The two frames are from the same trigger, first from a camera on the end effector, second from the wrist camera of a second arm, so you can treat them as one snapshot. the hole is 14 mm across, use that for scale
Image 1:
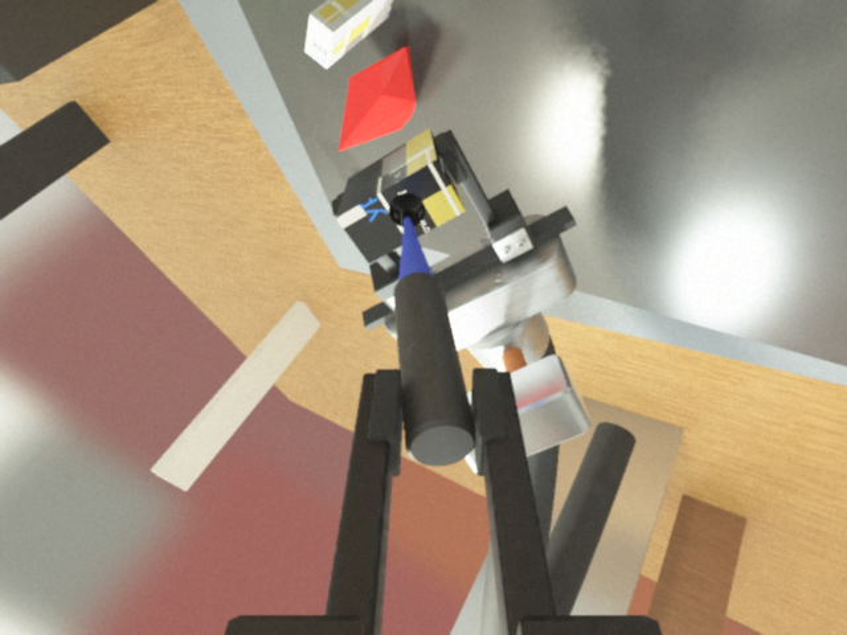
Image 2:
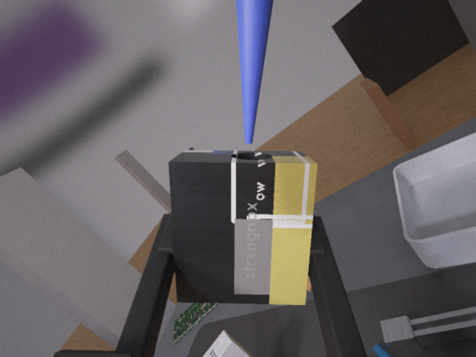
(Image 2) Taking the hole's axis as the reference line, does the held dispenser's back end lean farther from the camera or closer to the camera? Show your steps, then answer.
If it were straight, the held dispenser would be seen about 83° from end-on
It's seen about 78° from end-on
Its back end leans 83 - 78 = 5° closer to the camera, so its tip points farther from the camera
So: closer
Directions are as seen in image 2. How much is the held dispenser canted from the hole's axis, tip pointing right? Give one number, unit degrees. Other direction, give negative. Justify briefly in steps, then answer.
Tip at [248, 143]
30 mm back along its center line: [253, 41]
If it were straight, that would be at [250, 43]
The difference has a component of 2.4 px right
At about 3.39 px/mm, that's 2.4 / 3.39 = 0.7 mm
Its back end leans asin(0.7 / 30) = 1° that way, so its tip points left
So: -1
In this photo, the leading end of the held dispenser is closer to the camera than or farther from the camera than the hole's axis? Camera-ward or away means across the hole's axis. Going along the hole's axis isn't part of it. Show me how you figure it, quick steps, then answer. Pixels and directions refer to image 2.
Image 2: tip at [248, 143], hole at [251, 155]
Image 1: tip at [407, 220], hole at [407, 210]
Let g be the gap along the axis, d the offset away from image 2's camera, and s the offset to the right in image 2
s ≈ -1.0 mm
In image 2 it looks 4.1 mm out along the axis: 0.98 g + 0.18 d = 4.1
In image 1 it looks 3.6 mm out along the axis: 0.36 g - 0.82 d - 0.44 s = 3.6
Solving: g = 4.5 mm, d = -1.9 mm
So: closer
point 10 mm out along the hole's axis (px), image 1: [407, 220]
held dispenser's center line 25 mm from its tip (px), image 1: [412, 253]
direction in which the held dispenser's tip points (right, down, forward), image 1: [-0.10, -0.60, 0.79]
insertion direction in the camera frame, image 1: [-0.04, -0.56, 0.83]
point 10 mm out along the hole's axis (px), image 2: [252, 125]
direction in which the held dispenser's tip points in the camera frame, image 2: [-0.03, 0.94, 0.33]
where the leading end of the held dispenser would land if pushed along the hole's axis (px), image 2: [248, 156]
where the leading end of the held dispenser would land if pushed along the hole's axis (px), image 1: [407, 215]
